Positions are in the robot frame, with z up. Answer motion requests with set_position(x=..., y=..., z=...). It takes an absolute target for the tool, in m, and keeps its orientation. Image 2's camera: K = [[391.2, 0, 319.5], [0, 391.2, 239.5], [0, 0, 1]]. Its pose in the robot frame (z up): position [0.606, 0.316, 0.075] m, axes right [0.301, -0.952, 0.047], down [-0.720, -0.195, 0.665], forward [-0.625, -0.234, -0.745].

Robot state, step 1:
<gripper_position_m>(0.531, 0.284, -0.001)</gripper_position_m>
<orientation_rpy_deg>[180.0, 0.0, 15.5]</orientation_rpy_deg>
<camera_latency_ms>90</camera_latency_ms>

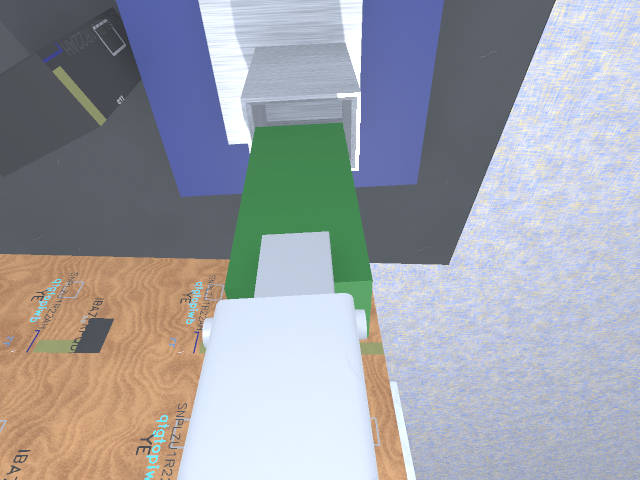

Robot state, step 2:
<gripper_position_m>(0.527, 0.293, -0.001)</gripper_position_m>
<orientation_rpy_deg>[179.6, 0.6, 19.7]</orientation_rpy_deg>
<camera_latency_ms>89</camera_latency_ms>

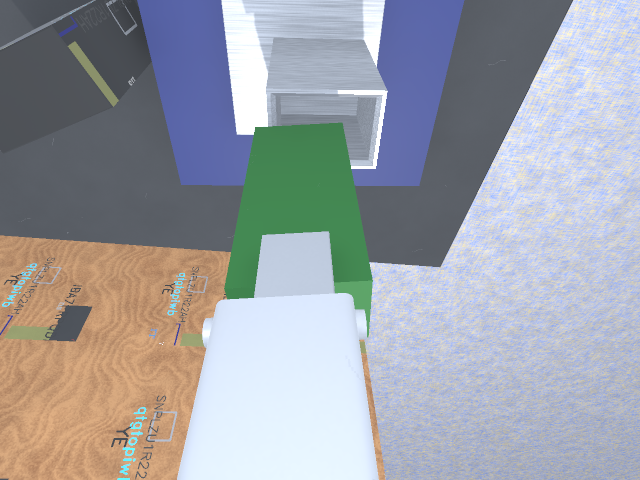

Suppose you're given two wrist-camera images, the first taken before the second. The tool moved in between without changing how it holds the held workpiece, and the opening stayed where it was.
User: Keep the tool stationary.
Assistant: set_position(x=0.527, y=0.293, z=-0.001)
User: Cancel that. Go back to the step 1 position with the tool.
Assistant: set_position(x=0.531, y=0.284, z=-0.001)
